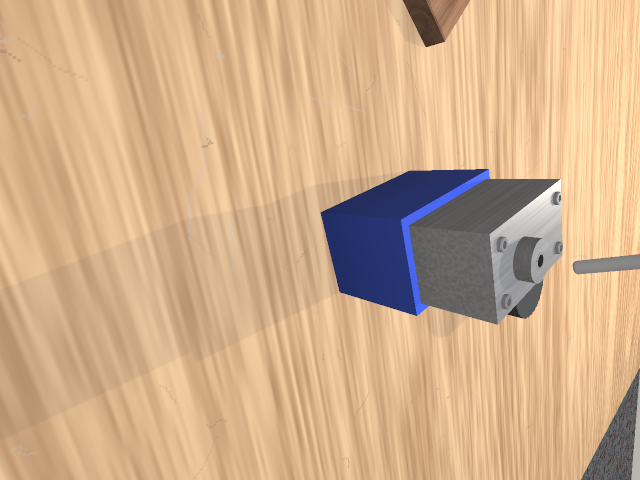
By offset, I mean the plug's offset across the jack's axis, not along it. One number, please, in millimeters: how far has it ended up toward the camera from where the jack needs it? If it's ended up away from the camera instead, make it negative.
+2 mm

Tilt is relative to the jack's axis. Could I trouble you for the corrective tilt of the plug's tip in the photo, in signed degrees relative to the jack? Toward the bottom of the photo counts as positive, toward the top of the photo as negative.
-16°

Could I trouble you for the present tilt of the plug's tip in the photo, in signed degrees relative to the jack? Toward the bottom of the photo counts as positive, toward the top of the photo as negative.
+16°

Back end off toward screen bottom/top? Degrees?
Toward screen top, 16°

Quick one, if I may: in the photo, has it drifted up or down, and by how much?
Down, 1 mm

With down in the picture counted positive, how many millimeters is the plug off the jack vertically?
1 mm

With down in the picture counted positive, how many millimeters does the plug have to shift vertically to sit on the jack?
-1 mm
